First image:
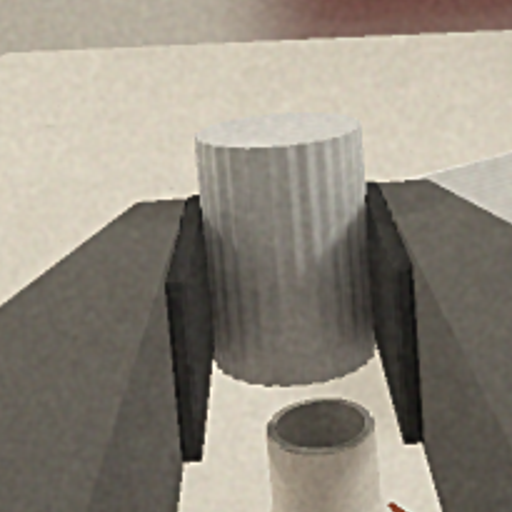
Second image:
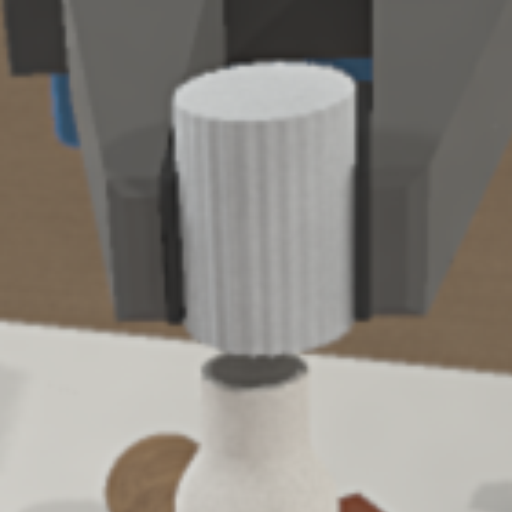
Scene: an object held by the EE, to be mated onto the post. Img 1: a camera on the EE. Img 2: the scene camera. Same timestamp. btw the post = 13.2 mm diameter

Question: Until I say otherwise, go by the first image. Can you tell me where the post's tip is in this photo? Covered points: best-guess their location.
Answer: [320, 423]
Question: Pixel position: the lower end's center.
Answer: [295, 351]
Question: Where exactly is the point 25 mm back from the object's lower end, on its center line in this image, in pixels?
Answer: [279, 150]
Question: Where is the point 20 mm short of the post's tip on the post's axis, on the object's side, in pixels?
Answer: [306, 265]
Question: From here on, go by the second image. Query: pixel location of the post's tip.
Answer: [253, 368]
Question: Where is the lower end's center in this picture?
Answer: [269, 318]
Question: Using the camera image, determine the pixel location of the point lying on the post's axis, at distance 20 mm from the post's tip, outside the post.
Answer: [250, 211]
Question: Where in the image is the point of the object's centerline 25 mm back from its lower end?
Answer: [263, 113]
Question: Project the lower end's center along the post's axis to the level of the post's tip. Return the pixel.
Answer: [270, 380]
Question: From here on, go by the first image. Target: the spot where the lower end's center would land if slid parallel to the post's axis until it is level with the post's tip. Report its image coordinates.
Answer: [300, 411]
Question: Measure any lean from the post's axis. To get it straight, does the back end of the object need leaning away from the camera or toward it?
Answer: Toward the camera
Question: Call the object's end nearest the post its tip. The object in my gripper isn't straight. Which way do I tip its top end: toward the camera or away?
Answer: Toward the camera.
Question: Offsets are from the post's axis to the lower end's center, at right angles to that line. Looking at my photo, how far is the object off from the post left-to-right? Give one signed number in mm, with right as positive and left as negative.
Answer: -2.2 mm
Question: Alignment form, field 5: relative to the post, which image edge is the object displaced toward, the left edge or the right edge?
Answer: Left edge
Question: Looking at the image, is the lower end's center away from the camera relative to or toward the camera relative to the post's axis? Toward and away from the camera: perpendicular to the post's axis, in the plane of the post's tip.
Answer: Away
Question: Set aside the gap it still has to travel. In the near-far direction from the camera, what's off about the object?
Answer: It's too far from the camera.
